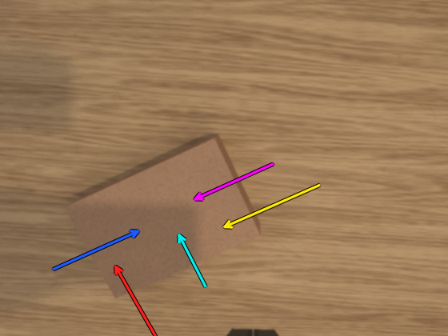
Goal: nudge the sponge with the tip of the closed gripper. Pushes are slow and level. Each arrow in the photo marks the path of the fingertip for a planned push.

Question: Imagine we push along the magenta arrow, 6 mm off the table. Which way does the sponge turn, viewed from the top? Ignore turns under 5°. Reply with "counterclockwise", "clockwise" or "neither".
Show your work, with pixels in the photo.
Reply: The push goes from [272, 164] to [195, 198].
In the photo, it goes mostly left.
The center of mass is at [167, 215]. Projected to the push's height, it's at [169, 211].
The push's line passes through the center of mass.
Pushing left, through the center of mass, slides it with almost no turn.
Answer: neither
